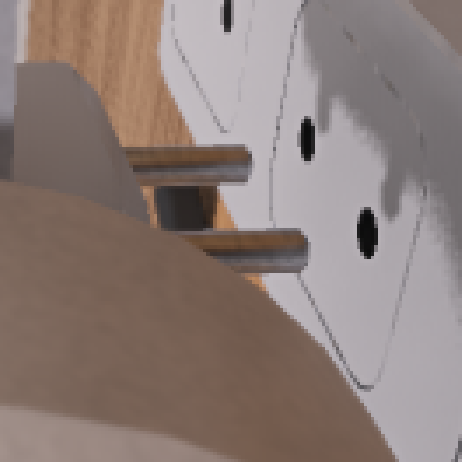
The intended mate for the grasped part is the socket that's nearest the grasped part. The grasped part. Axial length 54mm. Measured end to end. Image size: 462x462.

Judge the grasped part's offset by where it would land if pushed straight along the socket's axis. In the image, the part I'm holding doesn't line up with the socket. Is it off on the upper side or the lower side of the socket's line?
lower

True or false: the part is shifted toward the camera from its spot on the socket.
True

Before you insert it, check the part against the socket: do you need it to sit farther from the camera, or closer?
Farther

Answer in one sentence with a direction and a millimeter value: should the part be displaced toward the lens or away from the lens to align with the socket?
It should be displaced 2.6 mm away from the lens.
